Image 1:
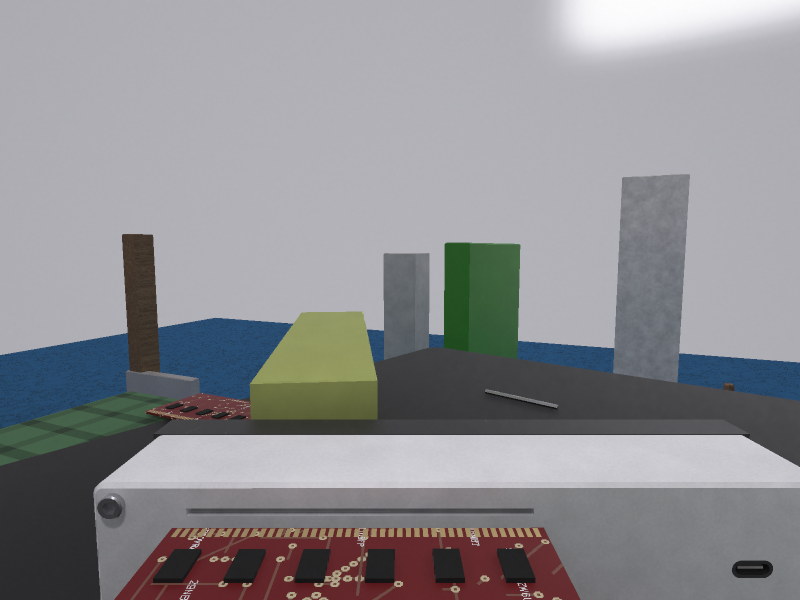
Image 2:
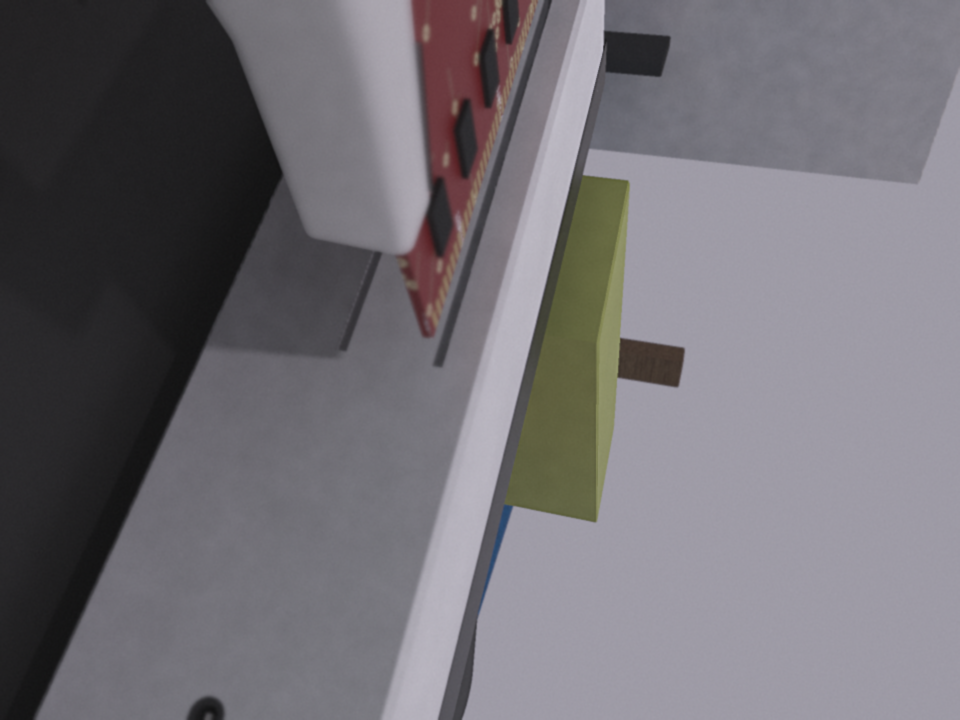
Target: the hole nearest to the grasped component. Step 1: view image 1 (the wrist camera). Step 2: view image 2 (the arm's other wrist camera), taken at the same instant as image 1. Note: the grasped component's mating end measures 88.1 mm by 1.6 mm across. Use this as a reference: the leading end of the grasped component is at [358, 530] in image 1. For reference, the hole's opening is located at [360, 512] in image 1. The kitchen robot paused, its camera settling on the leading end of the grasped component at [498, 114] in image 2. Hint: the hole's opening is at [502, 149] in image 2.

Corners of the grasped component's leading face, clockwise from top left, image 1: [181, 527], [534, 527], [534, 533], [181, 533]
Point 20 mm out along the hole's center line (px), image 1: [352, 561]
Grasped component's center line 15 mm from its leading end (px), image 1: [352, 571]
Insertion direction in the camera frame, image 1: [0.00, -0.11, 0.99]
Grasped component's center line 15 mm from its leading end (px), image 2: [490, 40]
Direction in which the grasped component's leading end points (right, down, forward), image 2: [0.10, 0.48, 0.87]
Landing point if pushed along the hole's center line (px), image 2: [502, 149]
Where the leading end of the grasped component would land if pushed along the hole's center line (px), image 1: [360, 511]
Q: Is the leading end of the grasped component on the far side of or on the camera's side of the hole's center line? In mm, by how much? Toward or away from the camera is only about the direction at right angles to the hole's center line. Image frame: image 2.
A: 0.1 mm to the camera's side
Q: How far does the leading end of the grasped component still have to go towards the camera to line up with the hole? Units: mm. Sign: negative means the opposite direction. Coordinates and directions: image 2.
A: -0.1
